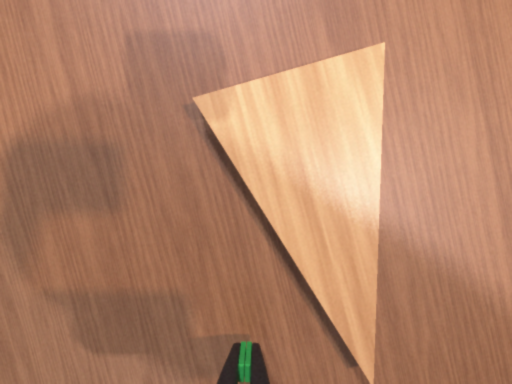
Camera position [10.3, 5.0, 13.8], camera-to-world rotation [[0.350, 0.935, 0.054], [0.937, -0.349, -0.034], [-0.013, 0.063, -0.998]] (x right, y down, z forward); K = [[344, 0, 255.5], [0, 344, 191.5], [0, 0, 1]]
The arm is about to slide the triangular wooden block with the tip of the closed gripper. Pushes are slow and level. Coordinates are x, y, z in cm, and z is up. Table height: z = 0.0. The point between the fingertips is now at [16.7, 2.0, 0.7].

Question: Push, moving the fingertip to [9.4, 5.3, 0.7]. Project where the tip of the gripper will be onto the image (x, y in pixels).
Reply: [260, 145]

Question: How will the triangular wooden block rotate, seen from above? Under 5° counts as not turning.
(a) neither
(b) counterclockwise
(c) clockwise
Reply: c
